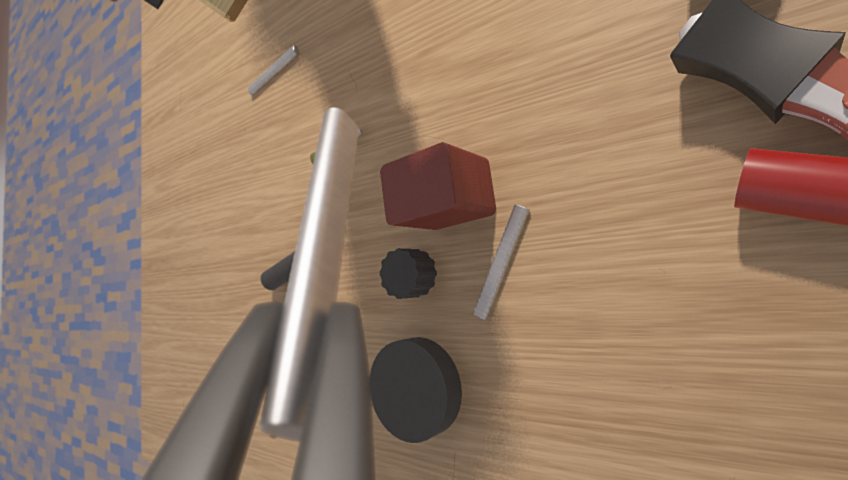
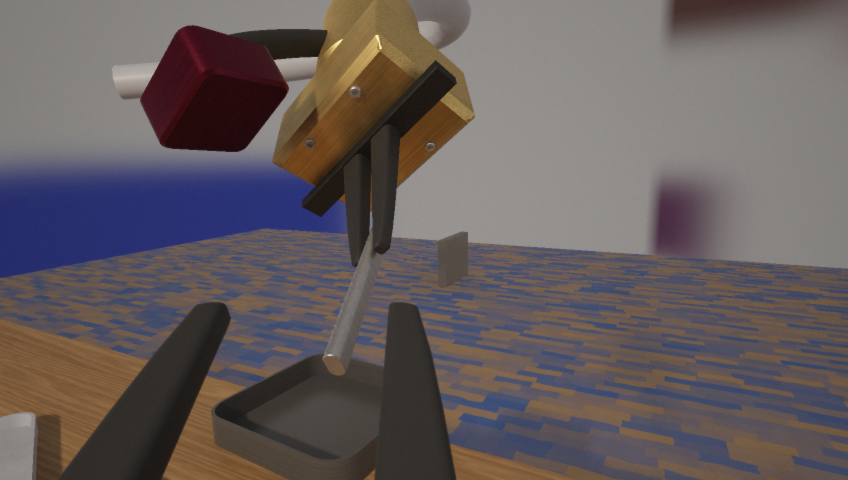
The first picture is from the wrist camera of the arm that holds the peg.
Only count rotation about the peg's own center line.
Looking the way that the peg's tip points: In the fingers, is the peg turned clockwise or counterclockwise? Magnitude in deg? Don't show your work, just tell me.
31.7 degrees counterclockwise
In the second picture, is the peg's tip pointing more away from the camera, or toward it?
toward
